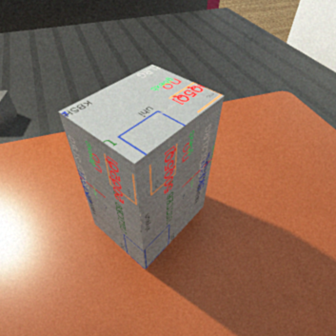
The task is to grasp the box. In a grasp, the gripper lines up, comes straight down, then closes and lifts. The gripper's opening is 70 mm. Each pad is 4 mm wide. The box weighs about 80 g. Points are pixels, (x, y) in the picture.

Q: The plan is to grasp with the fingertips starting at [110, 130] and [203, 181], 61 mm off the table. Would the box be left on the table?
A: No
